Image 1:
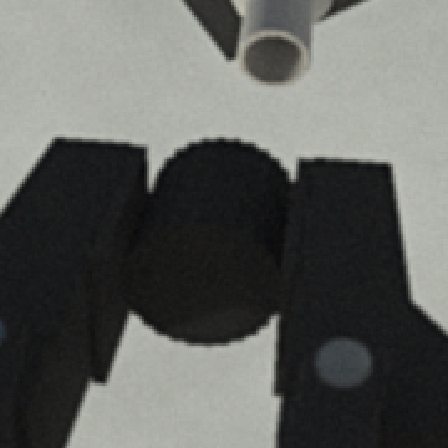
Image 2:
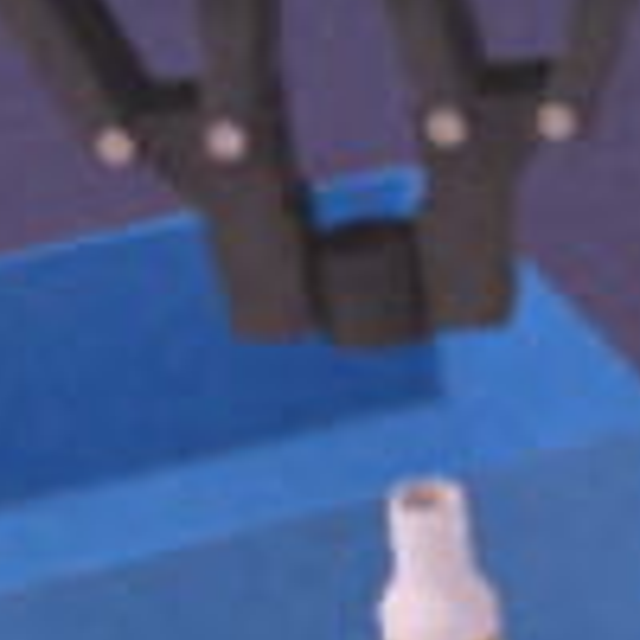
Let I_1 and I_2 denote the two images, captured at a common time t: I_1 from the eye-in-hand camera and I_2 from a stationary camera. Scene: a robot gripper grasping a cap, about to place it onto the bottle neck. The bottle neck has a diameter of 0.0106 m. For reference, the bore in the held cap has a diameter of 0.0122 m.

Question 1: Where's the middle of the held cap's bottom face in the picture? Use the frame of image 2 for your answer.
(382, 330)
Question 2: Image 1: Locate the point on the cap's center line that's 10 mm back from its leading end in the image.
(209, 258)
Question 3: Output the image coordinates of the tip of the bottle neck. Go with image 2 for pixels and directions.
(426, 497)
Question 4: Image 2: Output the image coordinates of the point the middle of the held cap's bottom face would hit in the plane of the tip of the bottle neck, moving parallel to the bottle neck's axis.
(401, 495)
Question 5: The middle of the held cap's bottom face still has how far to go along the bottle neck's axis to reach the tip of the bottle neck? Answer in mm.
26.9 mm
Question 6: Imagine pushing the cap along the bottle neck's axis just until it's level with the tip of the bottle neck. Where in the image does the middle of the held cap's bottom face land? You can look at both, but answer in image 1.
(248, 55)
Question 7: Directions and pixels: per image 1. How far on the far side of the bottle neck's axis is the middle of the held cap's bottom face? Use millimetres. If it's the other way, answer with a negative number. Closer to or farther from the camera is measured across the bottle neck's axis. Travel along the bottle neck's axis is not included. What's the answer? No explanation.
-0.4
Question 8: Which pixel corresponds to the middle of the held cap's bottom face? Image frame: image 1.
(225, 196)
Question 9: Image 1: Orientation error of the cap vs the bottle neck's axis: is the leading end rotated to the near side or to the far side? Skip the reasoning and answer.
Far side
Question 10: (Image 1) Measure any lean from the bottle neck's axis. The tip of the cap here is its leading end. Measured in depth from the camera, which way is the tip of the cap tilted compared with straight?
Away from the camera
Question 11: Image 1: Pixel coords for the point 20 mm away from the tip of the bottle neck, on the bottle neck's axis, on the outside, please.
(261, 159)
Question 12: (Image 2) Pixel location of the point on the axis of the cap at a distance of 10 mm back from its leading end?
(372, 263)
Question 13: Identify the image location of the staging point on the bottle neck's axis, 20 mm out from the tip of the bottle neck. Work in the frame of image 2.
(413, 375)
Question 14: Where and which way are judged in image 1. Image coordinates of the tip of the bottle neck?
(273, 60)
